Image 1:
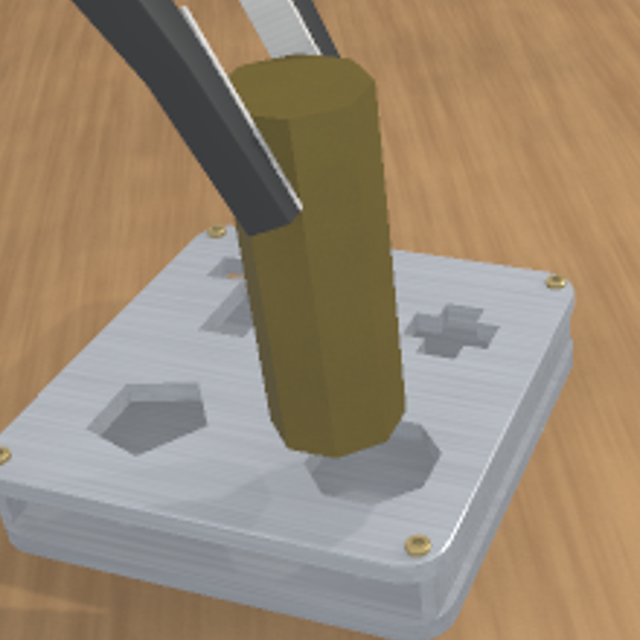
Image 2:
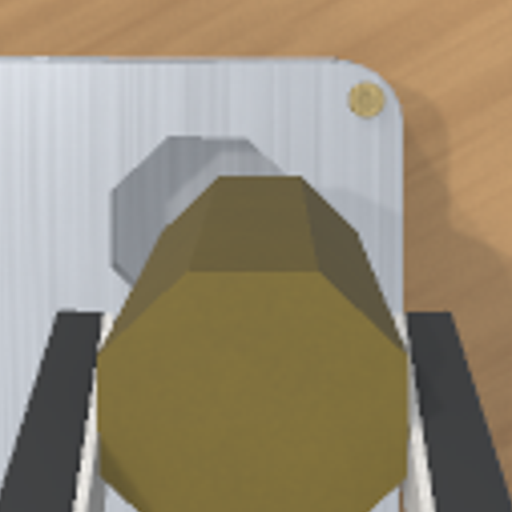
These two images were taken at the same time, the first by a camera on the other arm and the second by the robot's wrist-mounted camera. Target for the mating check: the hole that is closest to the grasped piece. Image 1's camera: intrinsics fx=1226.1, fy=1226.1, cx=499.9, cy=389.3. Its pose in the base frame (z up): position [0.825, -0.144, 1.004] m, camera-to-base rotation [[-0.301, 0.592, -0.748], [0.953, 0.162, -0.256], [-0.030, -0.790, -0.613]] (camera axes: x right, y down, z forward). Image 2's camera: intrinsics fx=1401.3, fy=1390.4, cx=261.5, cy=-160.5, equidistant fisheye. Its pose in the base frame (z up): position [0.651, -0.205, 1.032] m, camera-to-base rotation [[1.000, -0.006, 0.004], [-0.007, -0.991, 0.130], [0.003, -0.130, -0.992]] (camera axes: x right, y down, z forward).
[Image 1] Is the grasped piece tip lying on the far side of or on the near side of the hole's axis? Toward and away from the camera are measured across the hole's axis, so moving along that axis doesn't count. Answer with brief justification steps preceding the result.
Tip at (338, 414), hole at (373, 458)
Gap along the axis ≈ 17.3 mm
Pushed straight in, it lands at (347, 478)
Its miss has a component of 16.4 px to the near side
Scale that way ≈ 3.06 px/mm
Offset = 16.4 / 3.06 = 5.4 mm
=> near side
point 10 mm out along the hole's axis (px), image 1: (368, 422)
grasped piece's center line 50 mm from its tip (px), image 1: (308, 195)
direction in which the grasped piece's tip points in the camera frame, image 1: [0.03, 0.80, 0.61]
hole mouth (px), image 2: (207, 230)
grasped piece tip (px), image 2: (259, 270)
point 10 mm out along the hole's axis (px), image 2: (204, 241)
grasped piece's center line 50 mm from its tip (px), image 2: (255, 360)
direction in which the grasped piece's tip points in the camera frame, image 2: [0.01, 0.13, 0.99]
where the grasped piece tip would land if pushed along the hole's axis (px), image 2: (259, 249)
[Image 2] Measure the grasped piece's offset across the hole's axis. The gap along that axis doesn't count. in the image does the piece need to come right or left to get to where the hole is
left
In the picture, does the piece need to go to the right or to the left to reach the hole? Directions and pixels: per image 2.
It needs to go to the left.
